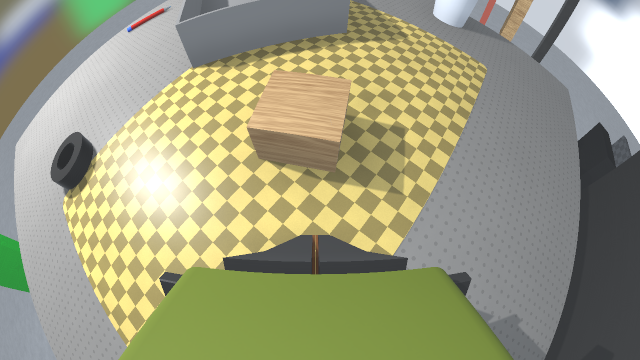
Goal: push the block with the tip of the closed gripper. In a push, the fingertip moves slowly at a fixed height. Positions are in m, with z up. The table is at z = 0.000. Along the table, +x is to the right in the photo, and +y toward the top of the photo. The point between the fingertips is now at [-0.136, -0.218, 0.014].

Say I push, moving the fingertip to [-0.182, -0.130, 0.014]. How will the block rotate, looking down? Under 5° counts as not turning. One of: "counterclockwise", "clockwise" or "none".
clockwise
